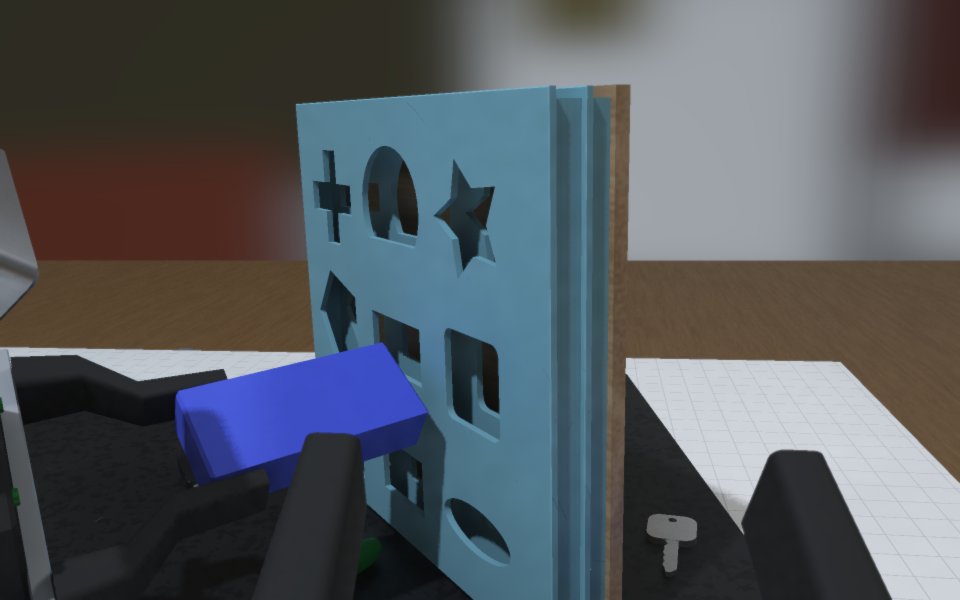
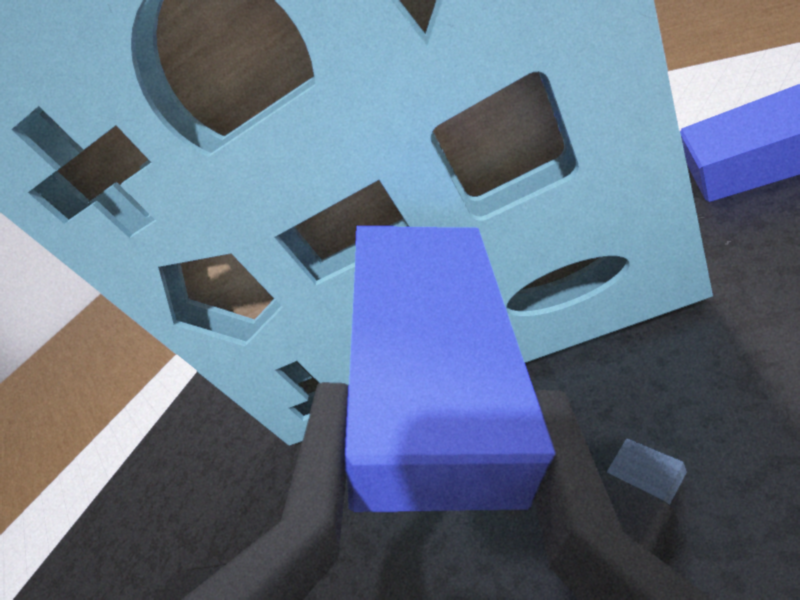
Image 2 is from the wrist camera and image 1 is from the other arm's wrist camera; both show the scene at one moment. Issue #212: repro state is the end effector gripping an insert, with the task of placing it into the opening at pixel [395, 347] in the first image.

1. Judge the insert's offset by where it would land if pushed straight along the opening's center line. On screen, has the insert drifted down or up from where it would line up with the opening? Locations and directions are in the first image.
Down

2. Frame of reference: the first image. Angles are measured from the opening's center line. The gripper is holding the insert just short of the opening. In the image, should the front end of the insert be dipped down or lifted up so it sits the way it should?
down

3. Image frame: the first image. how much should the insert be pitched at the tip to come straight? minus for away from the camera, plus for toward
+1.9°

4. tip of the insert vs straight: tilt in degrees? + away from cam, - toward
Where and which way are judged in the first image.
+1.9°

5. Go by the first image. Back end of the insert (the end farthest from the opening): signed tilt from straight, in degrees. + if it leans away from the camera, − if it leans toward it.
-1.9°

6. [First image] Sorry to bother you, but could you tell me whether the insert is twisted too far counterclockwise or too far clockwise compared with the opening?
Clockwise

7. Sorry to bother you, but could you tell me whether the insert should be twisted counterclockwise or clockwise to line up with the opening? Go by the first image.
Counterclockwise

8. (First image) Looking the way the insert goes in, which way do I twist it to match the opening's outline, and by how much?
Counterclockwise, 32.4°

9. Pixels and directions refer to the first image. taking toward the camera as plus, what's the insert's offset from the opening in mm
+15.7 mm

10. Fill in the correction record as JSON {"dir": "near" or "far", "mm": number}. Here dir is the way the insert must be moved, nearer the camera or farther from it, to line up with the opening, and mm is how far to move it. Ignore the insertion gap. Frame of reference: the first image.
{"dir": "far", "mm": 15.7}
